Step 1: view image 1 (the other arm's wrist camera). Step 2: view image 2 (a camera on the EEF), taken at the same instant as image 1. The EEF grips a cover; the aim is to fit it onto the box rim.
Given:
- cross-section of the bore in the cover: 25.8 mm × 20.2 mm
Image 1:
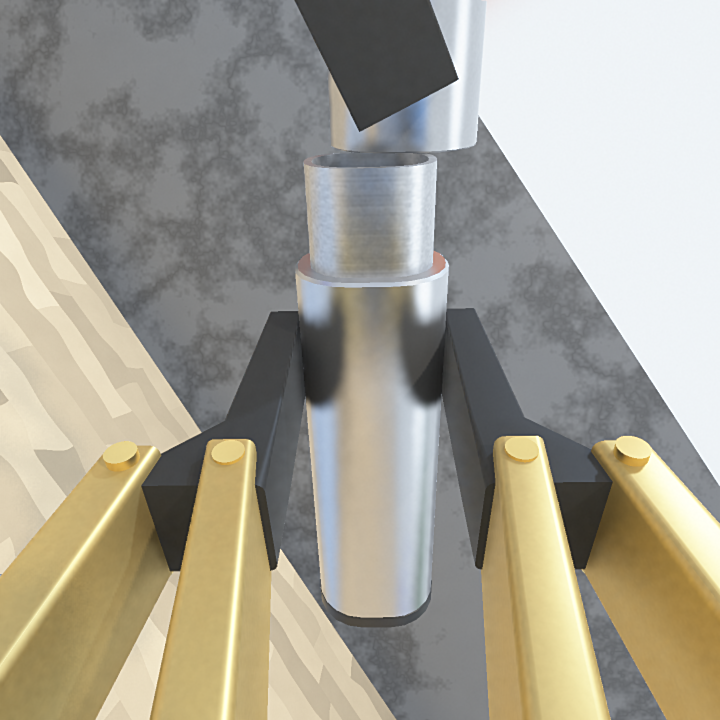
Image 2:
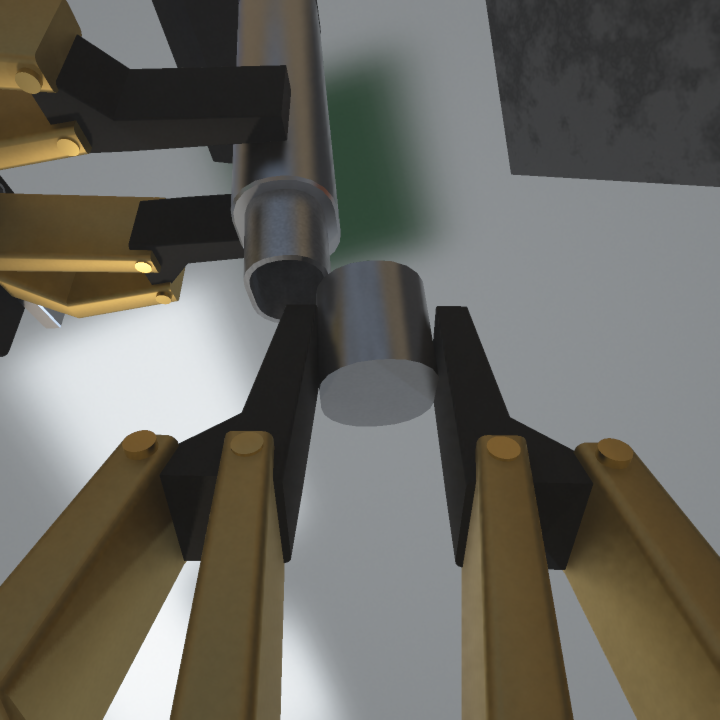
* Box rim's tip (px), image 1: (370, 159)
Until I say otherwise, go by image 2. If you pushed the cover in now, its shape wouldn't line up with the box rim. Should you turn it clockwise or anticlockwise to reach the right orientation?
Turn it anticlockwise.
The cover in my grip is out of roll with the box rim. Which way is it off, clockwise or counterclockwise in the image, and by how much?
Clockwise, by 5°.
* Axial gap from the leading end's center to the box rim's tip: 0 mm
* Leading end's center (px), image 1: (402, 143)
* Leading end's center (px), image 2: (369, 303)
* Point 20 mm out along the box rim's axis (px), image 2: (292, 370)
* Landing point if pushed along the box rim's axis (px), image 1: (402, 145)
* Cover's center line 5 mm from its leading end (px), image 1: (403, 117)
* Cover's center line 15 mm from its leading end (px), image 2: (375, 358)
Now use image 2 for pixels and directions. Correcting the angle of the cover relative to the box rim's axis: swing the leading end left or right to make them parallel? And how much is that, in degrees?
1° left
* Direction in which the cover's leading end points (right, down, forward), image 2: [-0.07, -0.85, 0.51]
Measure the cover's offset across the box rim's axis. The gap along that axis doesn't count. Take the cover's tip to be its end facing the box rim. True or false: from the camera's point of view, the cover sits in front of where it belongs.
False
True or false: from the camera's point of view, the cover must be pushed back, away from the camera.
False
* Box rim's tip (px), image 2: (290, 292)
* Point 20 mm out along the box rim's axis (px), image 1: (368, 30)
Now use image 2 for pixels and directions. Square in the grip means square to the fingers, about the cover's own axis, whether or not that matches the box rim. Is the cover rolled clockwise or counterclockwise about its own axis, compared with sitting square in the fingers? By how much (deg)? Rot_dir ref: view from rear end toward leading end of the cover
1° clockwise
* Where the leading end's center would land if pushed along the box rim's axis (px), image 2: (369, 301)
